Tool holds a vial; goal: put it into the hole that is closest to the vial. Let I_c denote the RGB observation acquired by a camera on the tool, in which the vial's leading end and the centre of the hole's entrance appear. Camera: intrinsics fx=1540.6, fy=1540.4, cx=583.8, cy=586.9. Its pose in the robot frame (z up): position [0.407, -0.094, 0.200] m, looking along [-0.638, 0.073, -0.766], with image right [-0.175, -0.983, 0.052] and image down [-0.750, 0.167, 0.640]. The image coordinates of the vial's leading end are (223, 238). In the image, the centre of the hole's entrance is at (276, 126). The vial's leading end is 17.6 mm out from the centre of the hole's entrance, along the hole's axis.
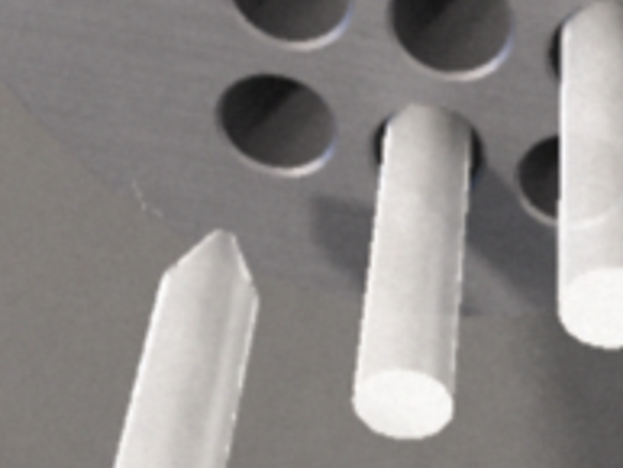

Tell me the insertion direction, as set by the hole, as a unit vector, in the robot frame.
[0.21, -0.09, -0.97]
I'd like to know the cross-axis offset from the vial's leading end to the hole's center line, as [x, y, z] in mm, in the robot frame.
[-0.1, -3.4, 0.3]
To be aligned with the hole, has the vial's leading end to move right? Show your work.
Leading end at (223, 238), hole at (276, 126)
Gap along the axis ≈ 17.6 mm
Pushed straight in, it lands at (246, 130)
Its miss has a component of 29.3 px left
Scale that way ≈ 9.68 px/mm
Offset = 29.3 / 9.68 = 3.0 mm
Answer: yes
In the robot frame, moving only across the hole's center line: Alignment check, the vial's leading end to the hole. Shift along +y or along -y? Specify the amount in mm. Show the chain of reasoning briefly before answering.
Move right ≈ 3.0 mm, along [-0.47, -0.88, -0.02]
Move farther from the camera ≈ -1.5 mm, along [-0.85, 0.47, -0.23]
y: 3.0 × -0.88 + -1.5 × 0.47 = -3.3 mm
Answer: -y, 3.3 mm
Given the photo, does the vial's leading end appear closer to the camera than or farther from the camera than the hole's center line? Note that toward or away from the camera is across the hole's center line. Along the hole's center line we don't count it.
farther
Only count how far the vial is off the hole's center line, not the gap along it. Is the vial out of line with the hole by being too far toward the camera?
No
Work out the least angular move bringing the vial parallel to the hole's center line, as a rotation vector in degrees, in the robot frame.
[1, 1, 0]
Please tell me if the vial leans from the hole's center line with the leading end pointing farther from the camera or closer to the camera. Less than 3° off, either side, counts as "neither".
neither
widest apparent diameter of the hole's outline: 116 px
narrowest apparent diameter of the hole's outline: 90 px
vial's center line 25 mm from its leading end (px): (181, 423)
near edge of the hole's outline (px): (286, 80)
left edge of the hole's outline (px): (220, 111)
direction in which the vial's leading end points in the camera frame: [0.01, -0.81, 0.59]
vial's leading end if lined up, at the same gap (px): (255, 234)
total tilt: 1°
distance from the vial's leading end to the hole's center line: 3.4 mm
